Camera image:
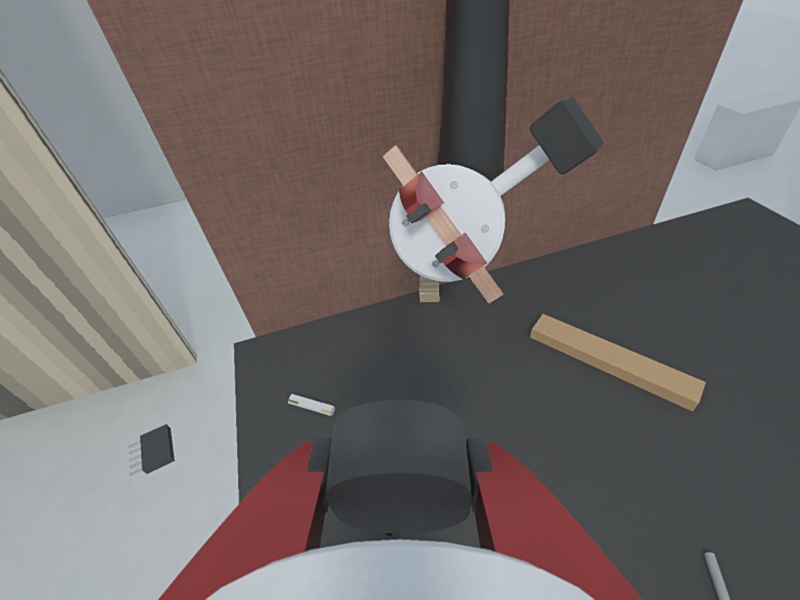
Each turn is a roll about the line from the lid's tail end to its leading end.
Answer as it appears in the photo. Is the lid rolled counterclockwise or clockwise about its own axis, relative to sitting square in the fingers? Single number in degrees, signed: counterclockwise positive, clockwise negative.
4.9
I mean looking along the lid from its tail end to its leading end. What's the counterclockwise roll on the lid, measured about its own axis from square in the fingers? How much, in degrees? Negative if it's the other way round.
4.9
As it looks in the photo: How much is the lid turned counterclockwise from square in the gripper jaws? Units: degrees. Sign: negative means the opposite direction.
4.9
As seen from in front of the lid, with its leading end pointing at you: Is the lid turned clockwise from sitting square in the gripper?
Yes
